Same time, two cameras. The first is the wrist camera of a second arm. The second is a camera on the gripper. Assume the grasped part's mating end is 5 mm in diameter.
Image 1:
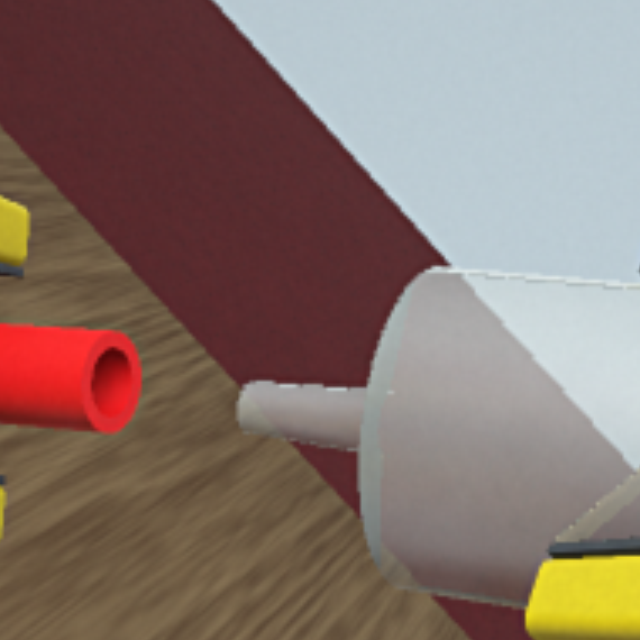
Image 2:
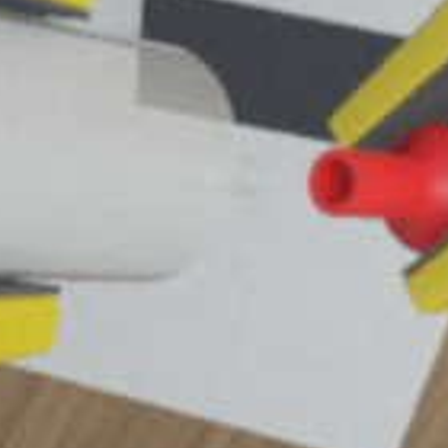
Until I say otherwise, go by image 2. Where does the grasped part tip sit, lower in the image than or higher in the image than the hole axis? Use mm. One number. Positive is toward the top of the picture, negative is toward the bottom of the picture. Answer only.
0.0
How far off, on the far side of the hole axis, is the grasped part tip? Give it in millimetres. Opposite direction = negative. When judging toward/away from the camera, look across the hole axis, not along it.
1.8
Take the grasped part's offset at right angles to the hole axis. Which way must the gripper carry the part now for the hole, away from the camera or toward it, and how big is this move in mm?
Toward the camera, 1.8 mm.
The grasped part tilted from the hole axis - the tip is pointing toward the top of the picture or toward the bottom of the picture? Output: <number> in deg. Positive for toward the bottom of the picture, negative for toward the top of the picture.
2
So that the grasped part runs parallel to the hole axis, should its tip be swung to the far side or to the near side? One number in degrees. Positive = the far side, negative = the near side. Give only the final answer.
1
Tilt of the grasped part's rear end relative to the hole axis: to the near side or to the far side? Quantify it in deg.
Far side, 1 deg
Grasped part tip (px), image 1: (250, 407)
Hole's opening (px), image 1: (112, 382)
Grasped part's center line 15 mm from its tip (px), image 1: (429, 429)
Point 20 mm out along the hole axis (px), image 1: (341, 400)
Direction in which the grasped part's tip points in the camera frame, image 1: [-0.94, -0.11, 0.32]
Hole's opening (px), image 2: (334, 182)
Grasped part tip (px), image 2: (253, 175)
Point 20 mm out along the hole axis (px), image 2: (211, 172)
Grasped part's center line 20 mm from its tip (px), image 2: (109, 158)
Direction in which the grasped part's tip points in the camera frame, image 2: [0.50, 0.07, 0.86]
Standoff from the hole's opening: 11.6 mm
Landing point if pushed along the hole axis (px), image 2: (322, 181)
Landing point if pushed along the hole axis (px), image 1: (121, 396)
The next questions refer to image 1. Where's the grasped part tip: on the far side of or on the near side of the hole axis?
Far side
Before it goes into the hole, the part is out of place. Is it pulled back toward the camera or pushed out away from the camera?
Pushed out
